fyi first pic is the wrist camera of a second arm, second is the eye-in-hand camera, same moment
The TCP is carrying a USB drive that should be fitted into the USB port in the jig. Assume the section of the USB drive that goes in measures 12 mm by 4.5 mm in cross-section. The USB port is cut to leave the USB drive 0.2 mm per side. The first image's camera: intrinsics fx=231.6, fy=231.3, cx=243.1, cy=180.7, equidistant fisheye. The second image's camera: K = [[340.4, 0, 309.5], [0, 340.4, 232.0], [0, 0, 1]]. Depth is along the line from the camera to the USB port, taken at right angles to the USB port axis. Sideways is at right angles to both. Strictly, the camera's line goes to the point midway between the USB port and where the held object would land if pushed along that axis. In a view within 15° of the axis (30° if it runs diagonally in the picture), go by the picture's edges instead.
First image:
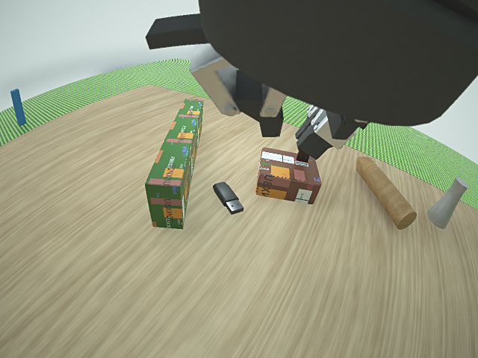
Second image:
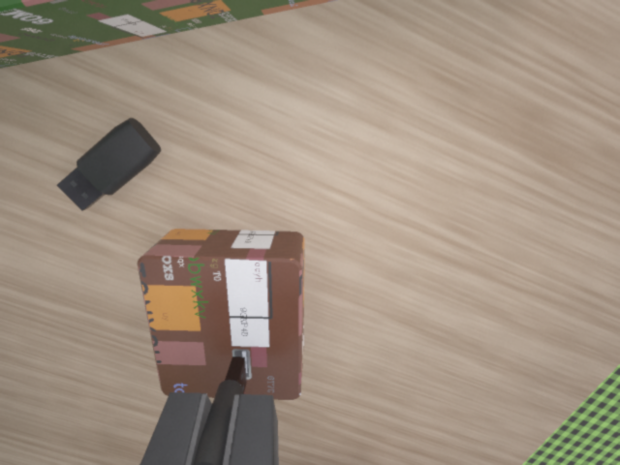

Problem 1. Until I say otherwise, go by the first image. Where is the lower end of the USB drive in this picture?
(301, 160)

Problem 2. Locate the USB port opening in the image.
(301, 163)

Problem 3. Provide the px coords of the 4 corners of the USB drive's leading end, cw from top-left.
(296, 158), (307, 160), (307, 162), (296, 160)

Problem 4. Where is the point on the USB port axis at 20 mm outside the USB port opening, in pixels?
(307, 147)

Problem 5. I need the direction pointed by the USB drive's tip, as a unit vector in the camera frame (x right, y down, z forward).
[-0.13, 0.78, 0.61]

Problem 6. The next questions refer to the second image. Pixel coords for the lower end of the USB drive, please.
(239, 369)

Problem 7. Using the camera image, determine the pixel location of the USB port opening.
(241, 364)

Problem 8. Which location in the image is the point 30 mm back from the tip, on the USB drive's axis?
(216, 451)

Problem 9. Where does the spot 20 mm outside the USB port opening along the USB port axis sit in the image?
(228, 411)

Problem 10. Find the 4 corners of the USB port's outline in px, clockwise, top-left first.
(234, 350), (247, 351), (249, 377), (236, 377)

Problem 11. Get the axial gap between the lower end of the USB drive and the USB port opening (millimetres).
4 mm

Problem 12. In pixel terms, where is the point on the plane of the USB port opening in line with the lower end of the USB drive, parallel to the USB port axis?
(241, 362)

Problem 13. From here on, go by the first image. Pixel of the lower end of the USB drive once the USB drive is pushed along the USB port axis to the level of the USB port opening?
(300, 163)

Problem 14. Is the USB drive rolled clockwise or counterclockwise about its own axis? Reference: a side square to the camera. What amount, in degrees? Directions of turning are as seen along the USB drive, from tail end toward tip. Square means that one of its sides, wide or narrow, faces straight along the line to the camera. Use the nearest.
Can't tell exactly from this view: somewhere between 19.0 deg clockwise and 22.0 deg counterclockwise. A closer look or another angle would help.

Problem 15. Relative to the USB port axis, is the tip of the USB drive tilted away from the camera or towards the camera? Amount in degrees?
Away, 0.2 deg

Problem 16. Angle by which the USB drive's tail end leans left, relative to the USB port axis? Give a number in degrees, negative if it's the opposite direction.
-0.2

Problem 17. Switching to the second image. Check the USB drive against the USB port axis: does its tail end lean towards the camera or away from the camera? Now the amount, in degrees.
Away, 0.2 deg
